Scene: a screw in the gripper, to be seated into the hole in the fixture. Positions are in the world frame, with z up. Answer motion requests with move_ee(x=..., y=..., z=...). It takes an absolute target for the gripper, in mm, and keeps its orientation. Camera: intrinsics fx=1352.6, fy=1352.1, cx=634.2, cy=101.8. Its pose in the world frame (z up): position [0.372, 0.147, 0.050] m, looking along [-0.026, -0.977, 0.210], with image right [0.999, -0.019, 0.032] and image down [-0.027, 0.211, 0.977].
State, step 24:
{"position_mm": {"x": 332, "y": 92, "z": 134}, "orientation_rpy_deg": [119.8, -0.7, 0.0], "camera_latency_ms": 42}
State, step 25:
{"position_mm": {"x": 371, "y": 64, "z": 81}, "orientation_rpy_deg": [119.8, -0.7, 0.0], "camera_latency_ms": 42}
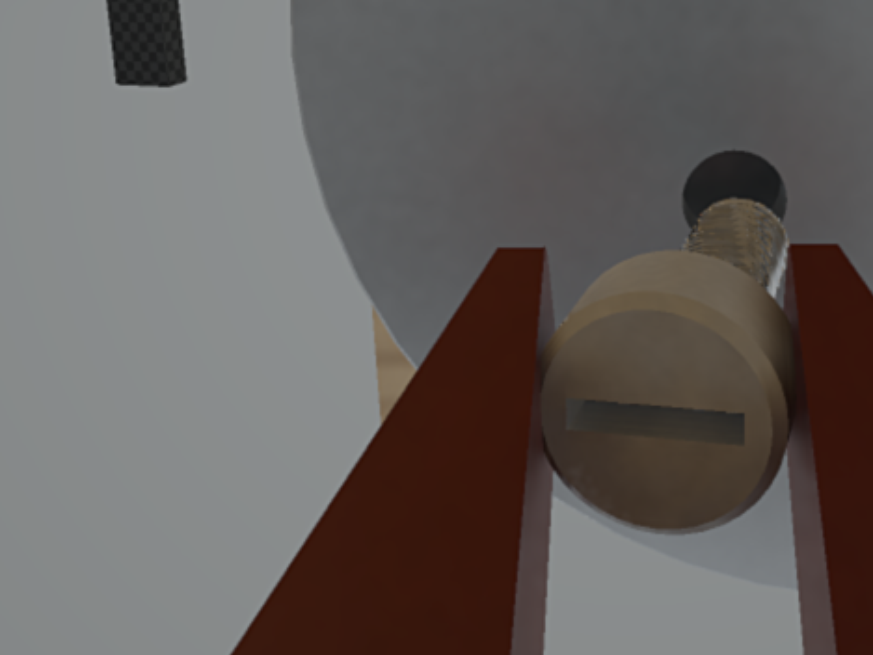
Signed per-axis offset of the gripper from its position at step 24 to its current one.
{"x": 39, "y": -28, "z": -53}

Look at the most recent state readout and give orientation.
[119.8, -0.7, 0.0]

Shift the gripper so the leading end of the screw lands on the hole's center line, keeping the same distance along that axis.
move_ee(x=371, y=64, z=81)

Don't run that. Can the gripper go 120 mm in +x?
move_ee(x=491, y=64, z=81)
